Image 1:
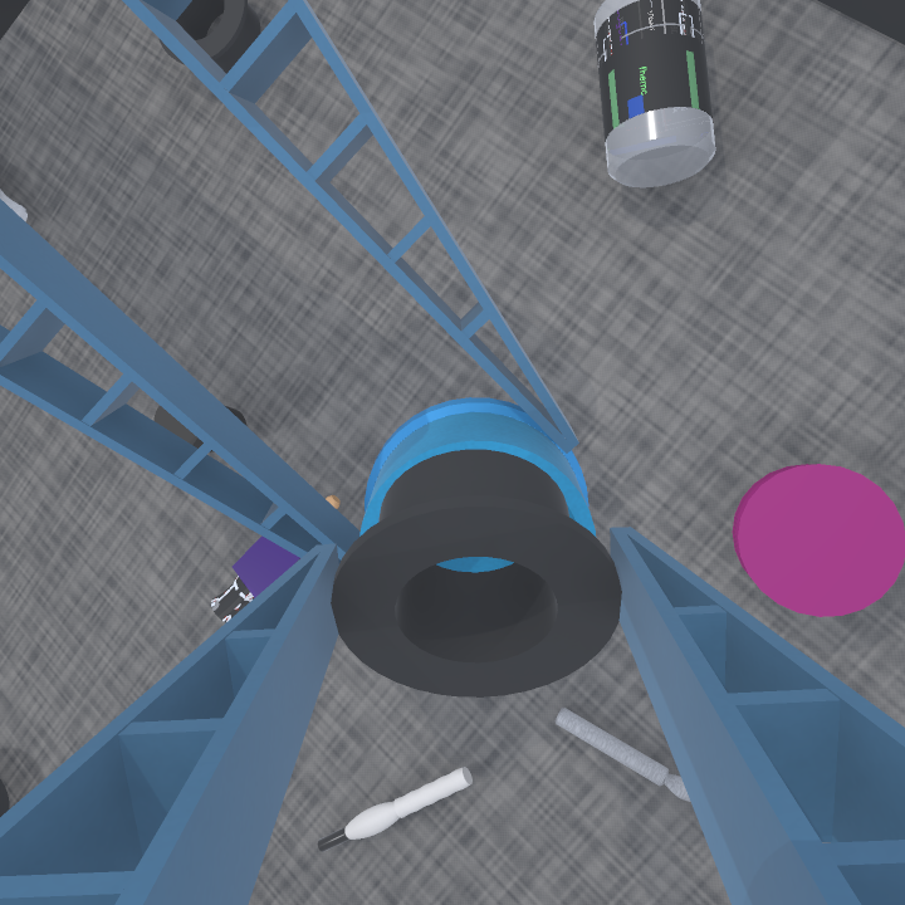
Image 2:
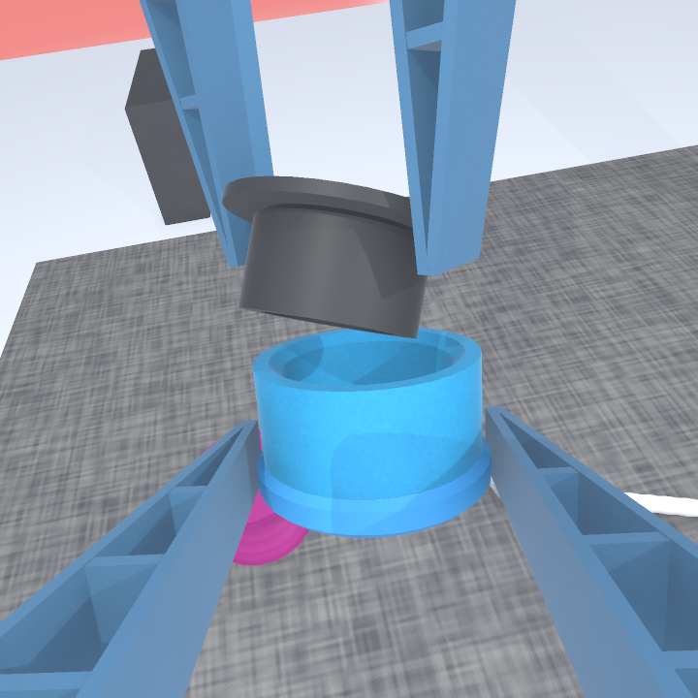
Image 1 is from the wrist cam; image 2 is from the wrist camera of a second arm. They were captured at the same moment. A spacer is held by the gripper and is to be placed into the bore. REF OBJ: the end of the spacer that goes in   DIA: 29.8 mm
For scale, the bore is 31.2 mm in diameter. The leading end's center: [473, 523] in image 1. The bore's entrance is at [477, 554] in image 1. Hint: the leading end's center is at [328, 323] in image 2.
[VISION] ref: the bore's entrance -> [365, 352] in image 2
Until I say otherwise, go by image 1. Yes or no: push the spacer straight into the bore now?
No. Swing the spacer's tail end 20 degrees to the near side, pivoting on its leading end. Move the spacer 9 mm to the far side. Then slide it straight in.
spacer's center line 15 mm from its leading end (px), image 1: [475, 596]
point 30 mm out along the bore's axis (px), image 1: [480, 653]
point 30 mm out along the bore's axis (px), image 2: [354, 180]
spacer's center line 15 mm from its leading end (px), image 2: [343, 234]
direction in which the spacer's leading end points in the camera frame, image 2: [-0.17, 0.99, 0.01]
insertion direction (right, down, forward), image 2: [0.07, 0.96, 0.26]
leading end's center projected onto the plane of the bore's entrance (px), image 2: [331, 366]
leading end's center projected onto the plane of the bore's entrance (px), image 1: [473, 505]
